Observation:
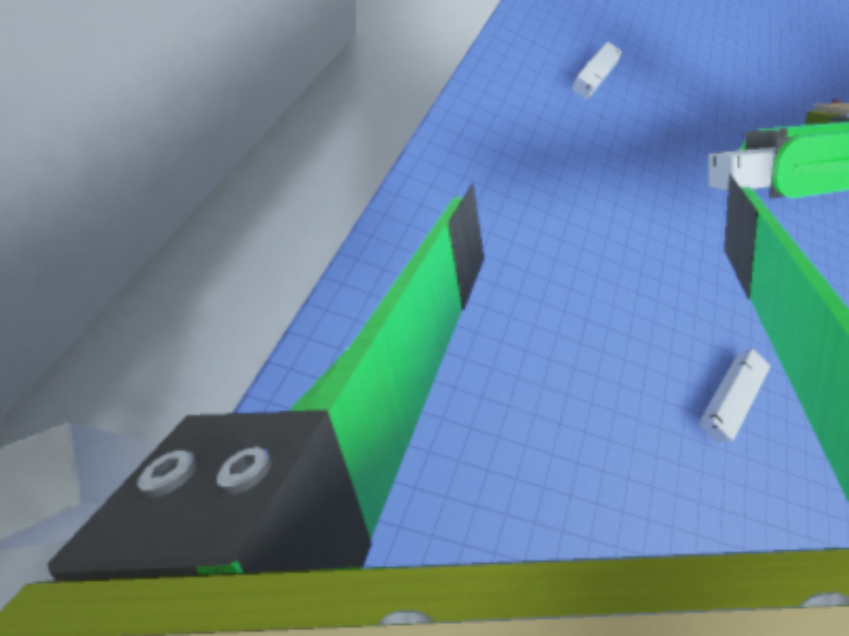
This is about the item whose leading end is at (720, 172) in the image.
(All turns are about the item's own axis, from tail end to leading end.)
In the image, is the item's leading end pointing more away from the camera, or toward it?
toward

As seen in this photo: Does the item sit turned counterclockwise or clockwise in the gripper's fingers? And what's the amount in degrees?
8° counterclockwise
